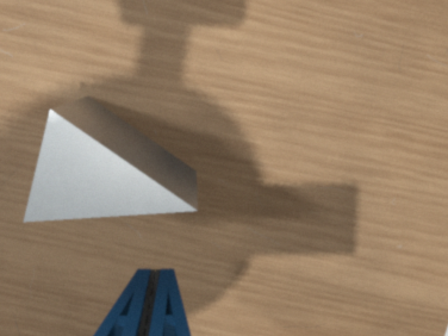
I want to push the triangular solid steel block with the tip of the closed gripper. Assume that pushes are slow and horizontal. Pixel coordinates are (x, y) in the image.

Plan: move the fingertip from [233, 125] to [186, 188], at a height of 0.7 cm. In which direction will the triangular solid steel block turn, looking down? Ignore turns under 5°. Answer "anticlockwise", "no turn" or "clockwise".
clockwise

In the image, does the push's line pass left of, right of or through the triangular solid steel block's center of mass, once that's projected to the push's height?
Right of it

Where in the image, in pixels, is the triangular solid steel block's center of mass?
[106, 163]

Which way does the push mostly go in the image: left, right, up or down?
down
